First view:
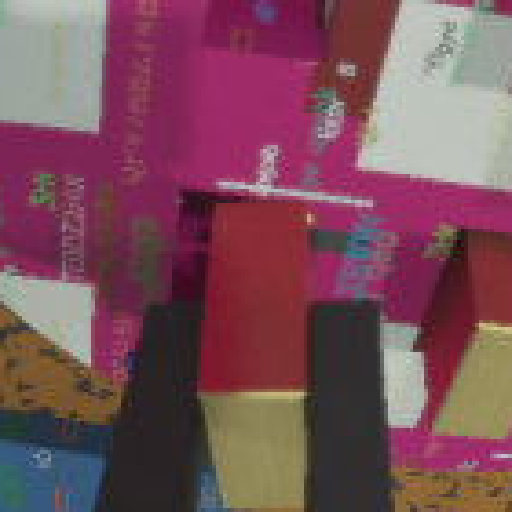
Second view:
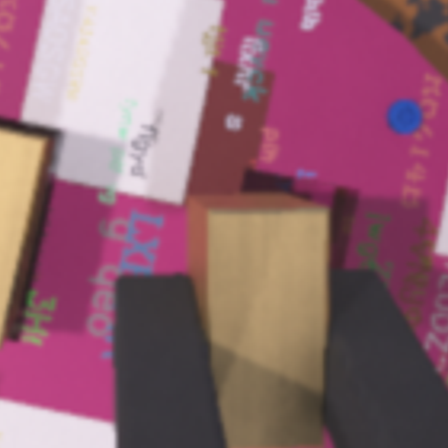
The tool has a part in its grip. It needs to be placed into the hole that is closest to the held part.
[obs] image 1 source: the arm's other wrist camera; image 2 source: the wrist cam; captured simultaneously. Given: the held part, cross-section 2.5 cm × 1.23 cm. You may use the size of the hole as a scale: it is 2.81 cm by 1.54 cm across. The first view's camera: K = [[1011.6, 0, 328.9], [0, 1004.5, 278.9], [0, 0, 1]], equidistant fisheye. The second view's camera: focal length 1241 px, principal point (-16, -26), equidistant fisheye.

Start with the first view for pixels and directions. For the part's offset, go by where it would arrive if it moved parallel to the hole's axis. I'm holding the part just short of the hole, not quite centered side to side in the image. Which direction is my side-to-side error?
Rightward.
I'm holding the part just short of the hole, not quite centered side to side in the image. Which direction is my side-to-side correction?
Leftward.
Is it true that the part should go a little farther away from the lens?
Yes
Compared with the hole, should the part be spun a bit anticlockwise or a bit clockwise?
clockwise
